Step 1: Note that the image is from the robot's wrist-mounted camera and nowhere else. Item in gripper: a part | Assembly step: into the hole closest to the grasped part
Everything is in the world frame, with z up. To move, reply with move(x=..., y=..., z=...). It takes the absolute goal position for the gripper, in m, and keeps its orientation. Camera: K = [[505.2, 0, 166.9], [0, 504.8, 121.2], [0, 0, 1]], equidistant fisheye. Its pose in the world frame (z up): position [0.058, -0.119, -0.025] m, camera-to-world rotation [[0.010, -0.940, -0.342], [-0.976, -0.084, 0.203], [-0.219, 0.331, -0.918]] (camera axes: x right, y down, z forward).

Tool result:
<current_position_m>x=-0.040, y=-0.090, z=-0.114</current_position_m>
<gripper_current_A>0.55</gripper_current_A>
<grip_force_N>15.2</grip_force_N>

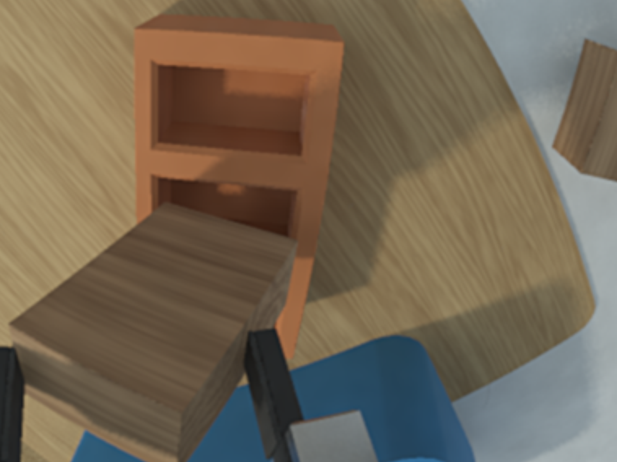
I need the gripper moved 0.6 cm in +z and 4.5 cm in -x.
move(x=-0.085, y=-0.090, z=-0.108)

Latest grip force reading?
15.2 N

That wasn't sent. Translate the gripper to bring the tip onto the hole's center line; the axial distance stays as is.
move(x=-0.033, y=-0.088, z=-0.114)
